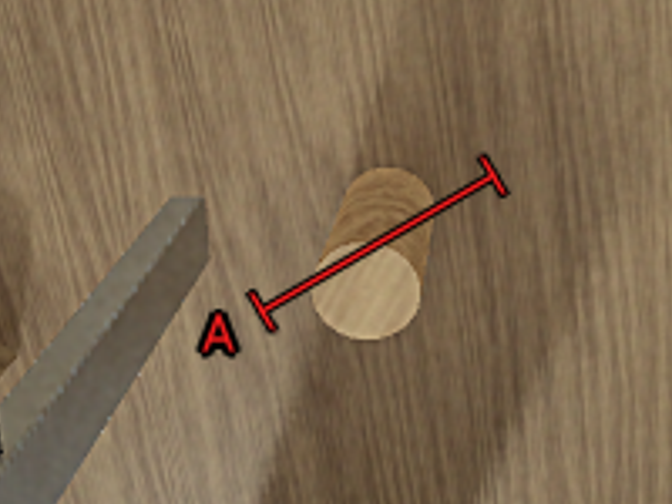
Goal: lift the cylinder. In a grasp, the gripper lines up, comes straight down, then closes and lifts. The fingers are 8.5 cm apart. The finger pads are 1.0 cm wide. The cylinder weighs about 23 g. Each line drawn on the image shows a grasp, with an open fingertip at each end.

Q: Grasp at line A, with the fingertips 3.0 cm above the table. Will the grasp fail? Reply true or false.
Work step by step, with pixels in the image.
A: Open fingertips: [262, 311] and [493, 175]
Way in: clear.
The fingers overlap it by 2.1 cm from their tips.
Width at the pads: 3.0 cm
Once gripped, the pads press on it head-on.
Weight: about 23 g
Center of mass: [378, 247], 0.3 cm horizontally from the middle of where it's gripped
The pads can hold that.
Answer: false
